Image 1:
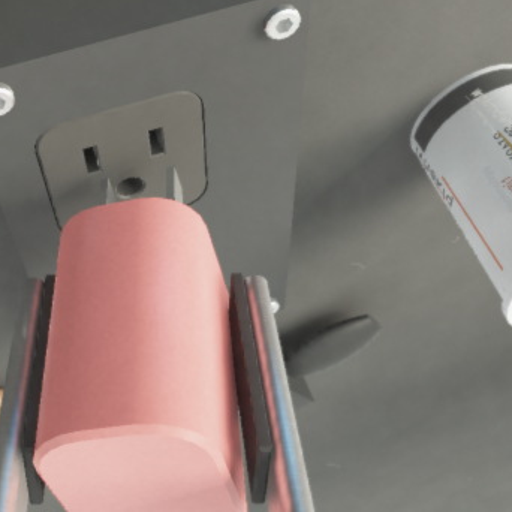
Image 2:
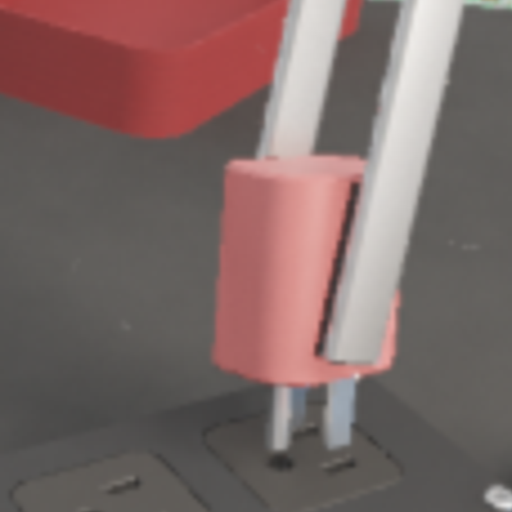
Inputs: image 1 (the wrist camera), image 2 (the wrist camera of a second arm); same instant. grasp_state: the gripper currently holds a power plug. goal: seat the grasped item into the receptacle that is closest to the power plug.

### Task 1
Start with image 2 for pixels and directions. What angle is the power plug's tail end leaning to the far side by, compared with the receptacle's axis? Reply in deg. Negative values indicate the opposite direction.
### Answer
17.0
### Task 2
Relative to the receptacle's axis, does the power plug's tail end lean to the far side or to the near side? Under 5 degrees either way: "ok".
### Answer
far side
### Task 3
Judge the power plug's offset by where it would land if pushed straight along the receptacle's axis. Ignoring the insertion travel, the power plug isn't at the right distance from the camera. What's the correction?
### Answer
Move it farther from the camera.
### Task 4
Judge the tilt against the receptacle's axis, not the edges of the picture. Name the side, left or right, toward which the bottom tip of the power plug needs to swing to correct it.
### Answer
left
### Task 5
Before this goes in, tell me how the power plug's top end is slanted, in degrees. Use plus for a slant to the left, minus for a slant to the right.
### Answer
+5.1°
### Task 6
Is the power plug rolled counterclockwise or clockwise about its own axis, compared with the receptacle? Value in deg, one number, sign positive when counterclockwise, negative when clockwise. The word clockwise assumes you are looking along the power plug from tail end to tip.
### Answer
9.1
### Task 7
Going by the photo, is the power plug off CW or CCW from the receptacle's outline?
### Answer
It's off 9.1° CCW.
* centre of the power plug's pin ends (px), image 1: [148, 201]
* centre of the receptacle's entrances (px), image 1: [127, 169]
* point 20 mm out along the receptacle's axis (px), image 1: [156, 251]
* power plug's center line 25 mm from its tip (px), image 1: [147, 307]
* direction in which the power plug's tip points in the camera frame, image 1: [0.04, -0.67, 0.74]
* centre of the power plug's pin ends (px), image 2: [296, 442]
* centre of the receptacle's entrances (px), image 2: [301, 454]
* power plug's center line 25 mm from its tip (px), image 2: [305, 325]
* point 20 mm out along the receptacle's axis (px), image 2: [315, 375]
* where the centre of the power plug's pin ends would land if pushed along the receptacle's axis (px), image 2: [292, 465]
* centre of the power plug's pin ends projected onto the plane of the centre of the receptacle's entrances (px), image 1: [140, 179]
